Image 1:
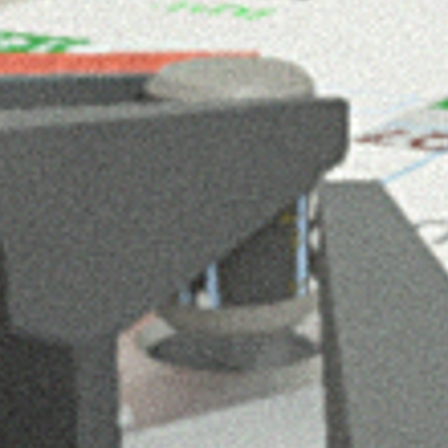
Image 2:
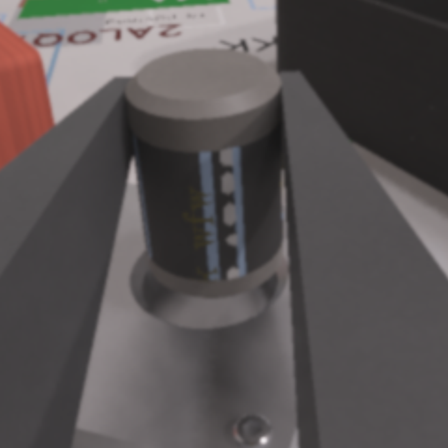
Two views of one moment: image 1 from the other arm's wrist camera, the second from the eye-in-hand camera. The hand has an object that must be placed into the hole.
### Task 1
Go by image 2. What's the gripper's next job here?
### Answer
Move the object 1 mm left and 2 mm farther from the camera. Then guide it straight in.

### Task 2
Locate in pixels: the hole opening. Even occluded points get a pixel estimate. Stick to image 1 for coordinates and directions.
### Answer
(233, 338)

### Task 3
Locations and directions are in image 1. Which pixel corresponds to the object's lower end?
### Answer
(234, 318)

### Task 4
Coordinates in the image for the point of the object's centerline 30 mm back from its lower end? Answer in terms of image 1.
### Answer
(231, 116)

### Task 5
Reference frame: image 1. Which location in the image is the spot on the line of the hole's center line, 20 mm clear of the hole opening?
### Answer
(231, 207)

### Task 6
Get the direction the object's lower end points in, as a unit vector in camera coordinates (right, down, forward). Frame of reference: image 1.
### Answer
[0.02, 0.93, 0.36]

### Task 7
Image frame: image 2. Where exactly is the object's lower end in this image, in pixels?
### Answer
(216, 260)

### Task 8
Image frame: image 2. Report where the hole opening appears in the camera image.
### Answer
(209, 271)

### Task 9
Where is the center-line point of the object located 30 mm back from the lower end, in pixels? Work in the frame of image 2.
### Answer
(205, 110)

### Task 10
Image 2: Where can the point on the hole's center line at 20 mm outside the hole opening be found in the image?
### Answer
(201, 179)

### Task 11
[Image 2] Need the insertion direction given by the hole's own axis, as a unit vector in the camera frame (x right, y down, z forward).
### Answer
[0.03, 0.87, 0.49]

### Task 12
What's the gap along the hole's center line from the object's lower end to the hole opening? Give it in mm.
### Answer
4 mm

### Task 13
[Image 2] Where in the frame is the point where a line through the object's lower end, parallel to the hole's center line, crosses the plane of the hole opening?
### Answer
(217, 277)

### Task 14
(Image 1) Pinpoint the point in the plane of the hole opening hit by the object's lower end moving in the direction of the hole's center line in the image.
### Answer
(234, 343)
